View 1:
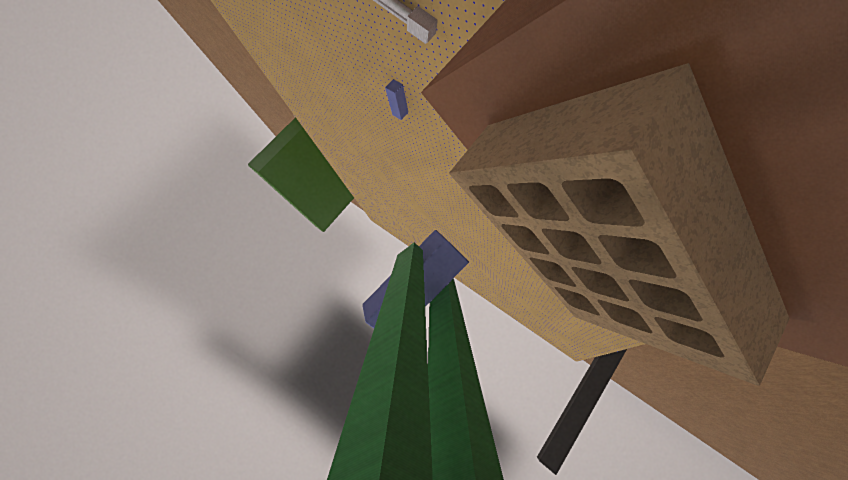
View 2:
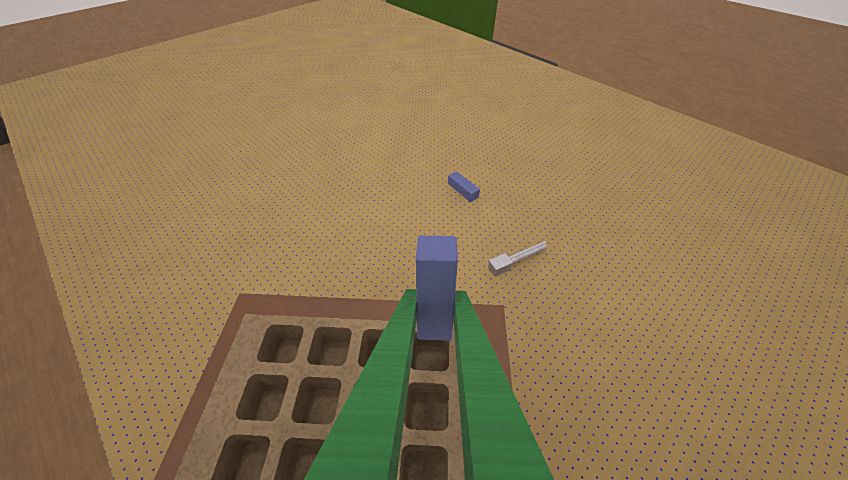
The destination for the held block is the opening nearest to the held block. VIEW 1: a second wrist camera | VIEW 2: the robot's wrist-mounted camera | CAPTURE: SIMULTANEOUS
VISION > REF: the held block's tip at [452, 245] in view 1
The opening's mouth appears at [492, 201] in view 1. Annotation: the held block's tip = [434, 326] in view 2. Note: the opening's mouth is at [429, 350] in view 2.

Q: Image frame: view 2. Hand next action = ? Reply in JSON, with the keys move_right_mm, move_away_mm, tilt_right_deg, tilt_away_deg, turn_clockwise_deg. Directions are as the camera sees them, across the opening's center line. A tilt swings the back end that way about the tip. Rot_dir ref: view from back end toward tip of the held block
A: {"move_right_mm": -2.3, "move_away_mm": -1.1, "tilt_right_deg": 0, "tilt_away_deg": -15, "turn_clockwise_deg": 1}
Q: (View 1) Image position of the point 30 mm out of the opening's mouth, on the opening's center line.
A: [453, 253]
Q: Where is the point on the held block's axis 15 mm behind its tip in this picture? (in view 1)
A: [427, 270]
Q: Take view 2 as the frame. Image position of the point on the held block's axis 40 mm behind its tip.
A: [436, 260]
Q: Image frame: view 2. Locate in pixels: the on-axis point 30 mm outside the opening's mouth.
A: [429, 326]
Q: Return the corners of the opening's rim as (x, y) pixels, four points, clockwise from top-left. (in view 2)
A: [411, 330], [449, 332], [449, 371], [408, 369]
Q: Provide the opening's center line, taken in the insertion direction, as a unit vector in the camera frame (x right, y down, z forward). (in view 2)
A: [0.00, 0.63, 0.77]
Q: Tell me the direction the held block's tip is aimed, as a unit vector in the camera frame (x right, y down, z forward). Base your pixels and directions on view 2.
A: [-0.01, 0.81, 0.58]
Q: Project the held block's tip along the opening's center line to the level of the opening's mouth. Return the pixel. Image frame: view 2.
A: [434, 348]
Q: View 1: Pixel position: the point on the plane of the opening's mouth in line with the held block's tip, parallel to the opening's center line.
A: [488, 197]
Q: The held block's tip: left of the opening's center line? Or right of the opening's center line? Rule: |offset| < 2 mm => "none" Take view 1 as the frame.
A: Left
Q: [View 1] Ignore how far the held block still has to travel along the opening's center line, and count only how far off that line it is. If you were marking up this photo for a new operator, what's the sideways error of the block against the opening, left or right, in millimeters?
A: Left, 2.6 mm
